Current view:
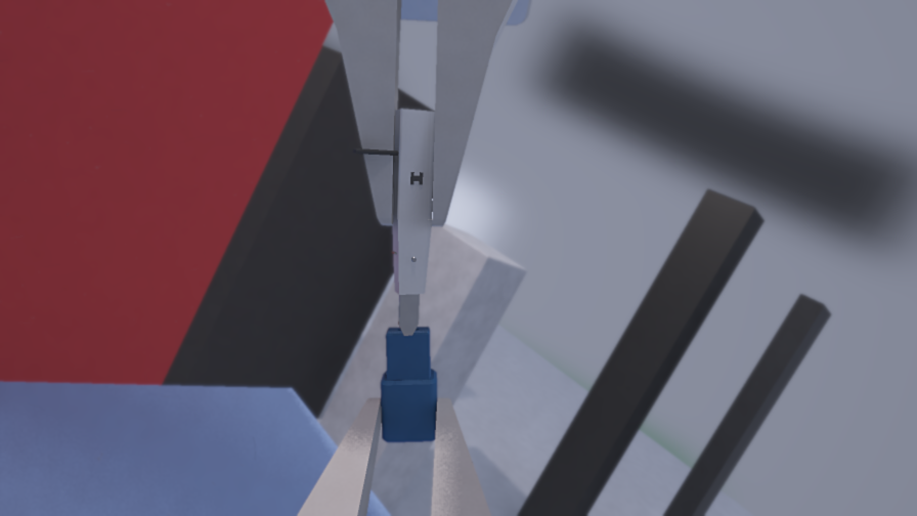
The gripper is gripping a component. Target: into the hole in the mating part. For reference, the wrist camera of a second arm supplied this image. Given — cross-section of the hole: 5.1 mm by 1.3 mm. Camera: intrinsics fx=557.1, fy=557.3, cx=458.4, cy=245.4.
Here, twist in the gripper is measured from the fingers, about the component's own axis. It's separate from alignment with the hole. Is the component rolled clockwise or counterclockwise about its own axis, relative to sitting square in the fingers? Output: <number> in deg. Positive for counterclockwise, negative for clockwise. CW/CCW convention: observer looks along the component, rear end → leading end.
19

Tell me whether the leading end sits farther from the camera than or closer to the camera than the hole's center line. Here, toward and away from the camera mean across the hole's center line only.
closer

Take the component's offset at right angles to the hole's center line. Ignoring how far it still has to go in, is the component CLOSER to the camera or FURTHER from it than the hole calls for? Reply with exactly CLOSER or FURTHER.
CLOSER

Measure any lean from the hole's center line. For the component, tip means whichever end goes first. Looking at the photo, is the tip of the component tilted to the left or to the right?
To the left.

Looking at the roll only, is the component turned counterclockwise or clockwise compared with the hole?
counterclockwise
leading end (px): (408, 335)
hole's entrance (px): (408, 329)
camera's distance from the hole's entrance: 13.2 cm
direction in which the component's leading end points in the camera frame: [-0.05, 0.99, 0.13]
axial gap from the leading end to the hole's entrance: 0 mm
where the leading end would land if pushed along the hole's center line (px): (408, 336)
